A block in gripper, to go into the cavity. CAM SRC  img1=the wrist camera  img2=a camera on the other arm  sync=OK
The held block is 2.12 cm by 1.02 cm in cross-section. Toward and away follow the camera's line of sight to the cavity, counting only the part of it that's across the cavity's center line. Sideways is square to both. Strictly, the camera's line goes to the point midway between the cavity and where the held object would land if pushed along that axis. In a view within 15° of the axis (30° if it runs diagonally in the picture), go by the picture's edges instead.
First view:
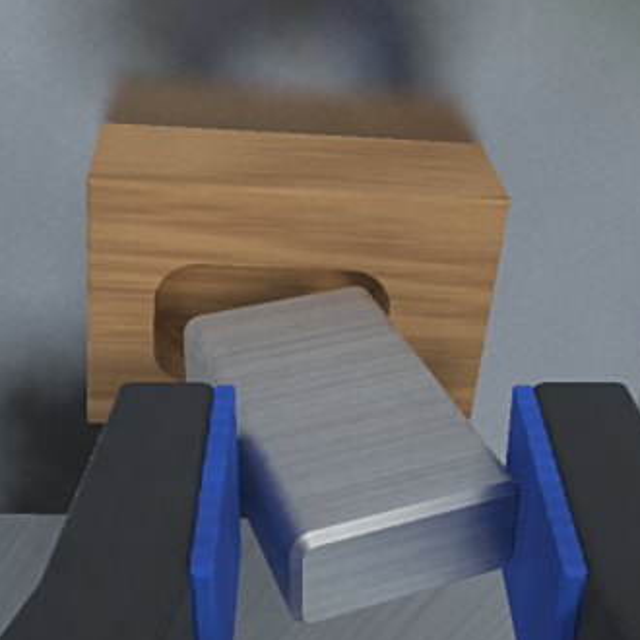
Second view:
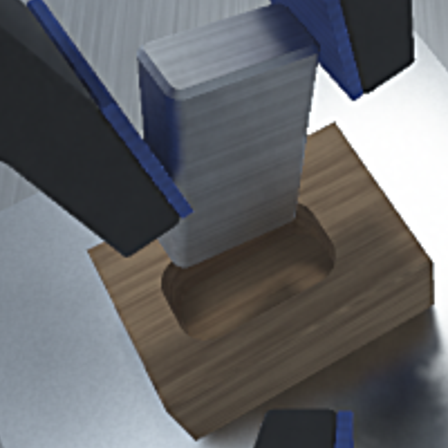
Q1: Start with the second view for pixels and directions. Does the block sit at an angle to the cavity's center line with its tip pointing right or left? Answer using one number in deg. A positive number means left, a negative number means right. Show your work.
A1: Tip at (224, 223)
30 mm back along its center line: (230, 79)
If it were straight, that would be at (166, 103)
The difference has a component of 68.5 px right
At about 8.04 px/mm, that's 68.5 / 8.04 = 8.5 mm
Its back end leans asin(8.5 / 30) = 16° that way, so its tip points left
So: 16
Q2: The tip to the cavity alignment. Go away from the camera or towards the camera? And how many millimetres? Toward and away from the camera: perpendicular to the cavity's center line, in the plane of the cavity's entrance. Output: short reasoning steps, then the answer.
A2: The second view: tip at (224, 223), cavity at (248, 268)
The first view: tip at (276, 335), cavity at (271, 328)
Let g be the gap along the axis, d the offset away from the second view's camera, and s the offset to the right in the second view
s ≈ -0.3 mm
In the second view it looks 7.9 mm out along the axis: 0.49 g + 0.87 d = 7.9
In the first view it looks 0.8 mm out along the axis: 0.53 g - 0.83 d + 0.16 s = 0.8
Solving: g = 8.4 mm, d = 4.3 mm
So: Towards, 4.3 mm
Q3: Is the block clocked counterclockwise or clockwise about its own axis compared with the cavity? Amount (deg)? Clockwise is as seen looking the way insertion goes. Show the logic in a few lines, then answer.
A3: Across its tip, its midline runs from (167, 247) to (278, 200)
Matched to the cavity, that would run from (164, 243) to (281, 204)
So it's rolled about 5° counterclockwise
So: Counterclockwise, 5 degrees
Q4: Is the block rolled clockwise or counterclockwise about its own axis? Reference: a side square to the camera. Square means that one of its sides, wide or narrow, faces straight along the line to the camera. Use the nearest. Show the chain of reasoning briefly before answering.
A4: Across its tip, its midline runs from (167, 247) to (278, 200)
Square to the camera, that would run from (159, 220) to (287, 226)
So it's rolled about 32° counterclockwise
So: Counterclockwise
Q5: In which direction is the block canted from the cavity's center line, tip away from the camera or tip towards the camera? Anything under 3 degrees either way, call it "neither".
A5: neither
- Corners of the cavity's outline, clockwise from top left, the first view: (155, 261), (394, 272), (378, 390), (151, 383)
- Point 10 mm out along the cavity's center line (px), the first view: (274, 376)
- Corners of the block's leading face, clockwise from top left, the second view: (153, 227), (264, 182), (292, 219), (181, 268)
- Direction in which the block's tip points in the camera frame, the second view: [-0.17, 0.54, 0.82]
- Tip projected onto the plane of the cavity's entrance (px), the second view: (237, 248)
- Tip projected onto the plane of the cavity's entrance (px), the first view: (274, 297)
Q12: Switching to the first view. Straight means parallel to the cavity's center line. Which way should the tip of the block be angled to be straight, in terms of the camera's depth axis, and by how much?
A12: Away from the camera, 2°
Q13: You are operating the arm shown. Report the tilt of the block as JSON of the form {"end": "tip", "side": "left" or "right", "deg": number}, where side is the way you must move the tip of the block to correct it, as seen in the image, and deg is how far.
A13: {"end": "tip", "side": "right", "deg": 16}
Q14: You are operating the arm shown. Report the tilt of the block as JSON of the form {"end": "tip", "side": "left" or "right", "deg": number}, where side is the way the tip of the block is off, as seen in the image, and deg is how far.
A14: {"end": "tip", "side": "left", "deg": 16}
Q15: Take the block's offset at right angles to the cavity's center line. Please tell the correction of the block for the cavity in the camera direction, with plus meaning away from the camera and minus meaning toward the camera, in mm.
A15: +4.3 mm
